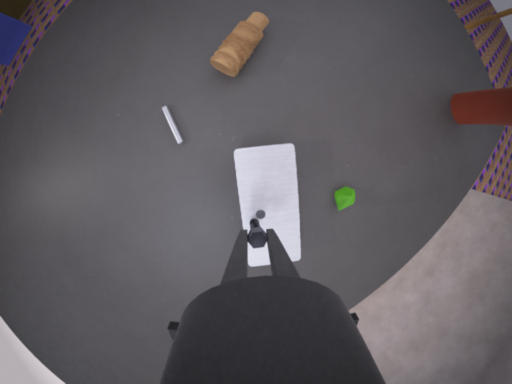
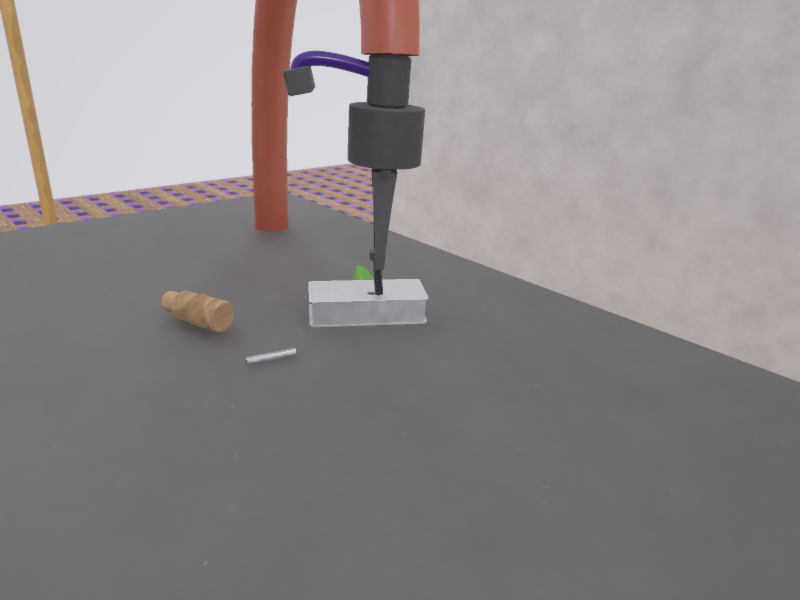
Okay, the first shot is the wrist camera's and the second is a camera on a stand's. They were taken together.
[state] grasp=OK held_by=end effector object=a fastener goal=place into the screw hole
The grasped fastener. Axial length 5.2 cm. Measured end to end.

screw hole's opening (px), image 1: (260, 214)
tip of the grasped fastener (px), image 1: (254, 222)
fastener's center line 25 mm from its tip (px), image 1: (255, 229)
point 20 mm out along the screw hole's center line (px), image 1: (261, 220)
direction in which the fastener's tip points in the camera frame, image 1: [-0.07, -0.14, 0.99]
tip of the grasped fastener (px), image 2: (378, 293)
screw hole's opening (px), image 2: (371, 293)
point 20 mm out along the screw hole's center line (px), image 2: (371, 276)
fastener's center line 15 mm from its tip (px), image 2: (378, 281)
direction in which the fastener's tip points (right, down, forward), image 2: [0.04, 0.93, 0.38]
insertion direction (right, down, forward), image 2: [-0.04, 0.92, 0.40]
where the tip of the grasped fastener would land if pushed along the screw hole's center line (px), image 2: (378, 295)
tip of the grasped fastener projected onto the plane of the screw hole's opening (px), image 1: (254, 221)
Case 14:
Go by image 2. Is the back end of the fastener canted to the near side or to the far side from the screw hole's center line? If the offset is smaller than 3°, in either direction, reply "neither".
neither
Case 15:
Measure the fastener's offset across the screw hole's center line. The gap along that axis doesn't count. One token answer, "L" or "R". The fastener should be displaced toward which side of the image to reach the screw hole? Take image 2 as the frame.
L
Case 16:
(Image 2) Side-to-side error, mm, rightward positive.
8.5 mm
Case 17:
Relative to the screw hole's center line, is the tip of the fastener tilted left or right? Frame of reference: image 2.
right
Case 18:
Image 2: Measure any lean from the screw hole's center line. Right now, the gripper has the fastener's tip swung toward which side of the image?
Right
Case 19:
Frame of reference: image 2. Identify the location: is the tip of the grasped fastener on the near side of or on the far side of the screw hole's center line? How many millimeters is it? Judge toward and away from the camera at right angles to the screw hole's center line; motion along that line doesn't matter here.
6.8 mm to the near side
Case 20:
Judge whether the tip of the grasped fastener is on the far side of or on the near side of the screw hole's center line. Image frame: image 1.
far side
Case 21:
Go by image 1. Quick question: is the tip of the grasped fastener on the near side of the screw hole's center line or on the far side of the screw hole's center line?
far side
